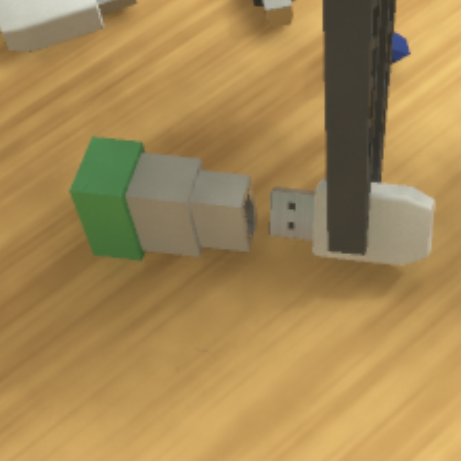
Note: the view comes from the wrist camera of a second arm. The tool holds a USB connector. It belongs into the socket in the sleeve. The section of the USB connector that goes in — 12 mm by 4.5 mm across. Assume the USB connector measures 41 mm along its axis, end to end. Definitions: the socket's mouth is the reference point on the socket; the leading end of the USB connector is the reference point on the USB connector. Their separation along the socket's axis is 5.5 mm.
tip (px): (271, 211)
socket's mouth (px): (249, 214)
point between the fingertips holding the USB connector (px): (352, 242)
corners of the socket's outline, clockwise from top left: (248, 190), (255, 222), (250, 237), (244, 206)
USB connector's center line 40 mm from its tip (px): (426, 228)
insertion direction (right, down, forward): [-0.98, -0.12, 0.13]
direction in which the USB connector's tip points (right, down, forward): [-0.98, -0.12, 0.13]
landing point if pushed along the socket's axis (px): (250, 208)
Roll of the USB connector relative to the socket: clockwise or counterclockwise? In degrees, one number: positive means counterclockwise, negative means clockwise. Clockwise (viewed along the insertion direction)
-32.5
